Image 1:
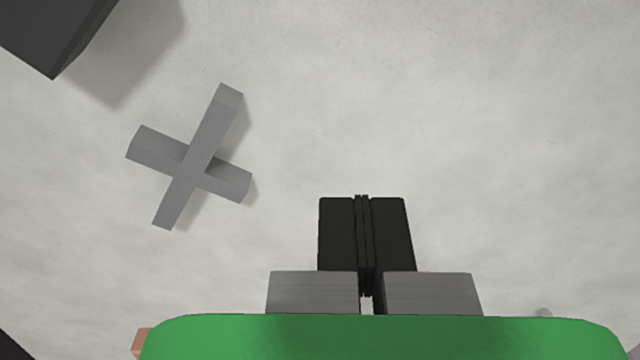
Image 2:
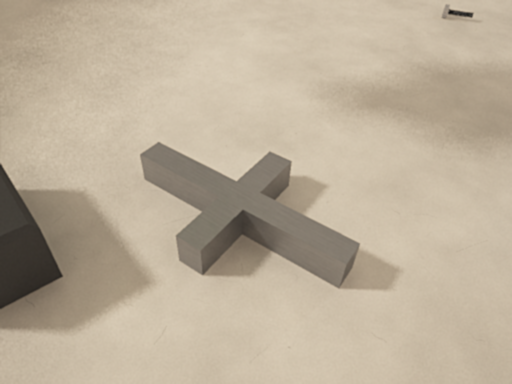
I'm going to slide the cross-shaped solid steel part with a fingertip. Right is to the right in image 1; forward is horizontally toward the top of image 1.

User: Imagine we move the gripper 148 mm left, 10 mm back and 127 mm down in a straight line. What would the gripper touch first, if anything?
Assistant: The mallet
